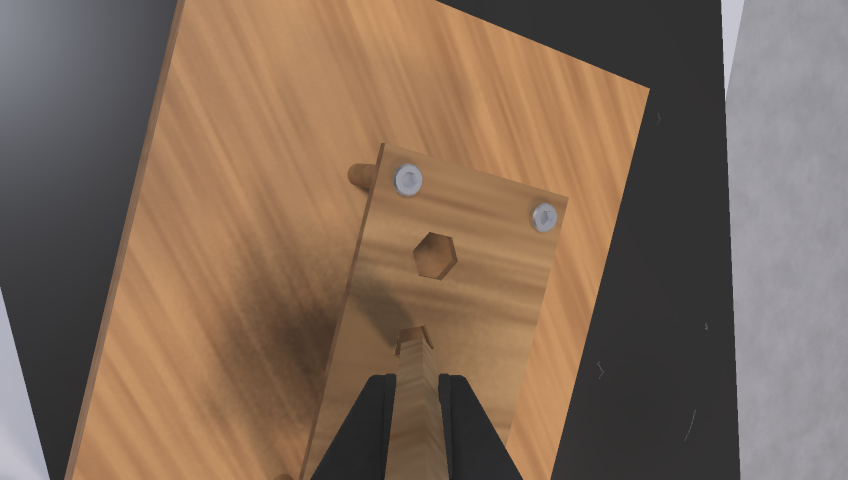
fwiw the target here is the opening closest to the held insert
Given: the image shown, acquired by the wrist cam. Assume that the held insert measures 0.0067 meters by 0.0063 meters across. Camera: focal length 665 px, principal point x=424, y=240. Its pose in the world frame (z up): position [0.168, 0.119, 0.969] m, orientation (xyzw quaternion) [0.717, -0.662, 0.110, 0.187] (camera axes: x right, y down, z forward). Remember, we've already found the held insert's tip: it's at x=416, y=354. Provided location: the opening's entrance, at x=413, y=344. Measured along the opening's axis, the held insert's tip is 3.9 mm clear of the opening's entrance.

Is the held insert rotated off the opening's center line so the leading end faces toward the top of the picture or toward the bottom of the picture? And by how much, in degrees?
Down, 4 degrees
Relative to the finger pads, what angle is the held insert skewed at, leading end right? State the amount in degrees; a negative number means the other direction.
0
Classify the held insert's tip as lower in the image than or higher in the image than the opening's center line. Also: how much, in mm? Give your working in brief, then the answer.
Leading end at x=416, y=354, opening at x=413, y=344
Gap along the axis ≈ 3.9 mm
Pushed straight in, it lands at x=408, y=348
Its miss has a component of 3.2 px toward the bottom of the picture
Scale that way ≈ 5.07 px/mm
Offset = 3.2 / 5.07 = 0.6 mm
So: Lower, 0.6 mm
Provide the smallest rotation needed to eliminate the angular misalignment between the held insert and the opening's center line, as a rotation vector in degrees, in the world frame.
[24, -2, 0]
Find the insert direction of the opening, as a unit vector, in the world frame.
[0.00, 0.00, -1.00]
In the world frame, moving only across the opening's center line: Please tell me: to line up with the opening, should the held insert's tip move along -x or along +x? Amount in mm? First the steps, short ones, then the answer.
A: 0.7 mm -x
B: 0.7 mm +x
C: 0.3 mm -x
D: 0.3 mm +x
Move right ≈ 1.1 mm, along [0.11, -0.99, 0.00]
Move toward the bottom of the picture ≈ -0.6 mm, along [-0.99, -0.11, 0.00]
x: 1.1 × 0.11 + -0.6 × -0.99 = 0.7 mm
So: B
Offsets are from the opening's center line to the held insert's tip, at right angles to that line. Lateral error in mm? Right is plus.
-1.1 mm
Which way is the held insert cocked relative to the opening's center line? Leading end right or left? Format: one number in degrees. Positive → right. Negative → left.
+23
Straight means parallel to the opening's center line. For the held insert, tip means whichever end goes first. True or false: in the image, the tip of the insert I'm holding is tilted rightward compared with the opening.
True
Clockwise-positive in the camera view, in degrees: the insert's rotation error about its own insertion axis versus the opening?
-14°
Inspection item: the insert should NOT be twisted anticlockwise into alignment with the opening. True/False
True
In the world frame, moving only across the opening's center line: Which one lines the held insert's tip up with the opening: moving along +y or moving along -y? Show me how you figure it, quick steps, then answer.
Move right ≈ 1.1 mm, along [0.11, -0.99, 0.00]
Move toward the bottom of the picture ≈ -0.6 mm, along [-0.99, -0.11, 0.00]
y: 1.1 × -0.99 + -0.6 × -0.11 = -1.0 mm
So: -y
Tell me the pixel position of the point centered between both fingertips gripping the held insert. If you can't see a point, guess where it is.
x=417, y=384
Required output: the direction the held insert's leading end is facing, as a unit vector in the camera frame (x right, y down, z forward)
[-0.01, -0.06, 1.00]
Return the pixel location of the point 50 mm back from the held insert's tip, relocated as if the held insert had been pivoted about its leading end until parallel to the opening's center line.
x=584, y=472
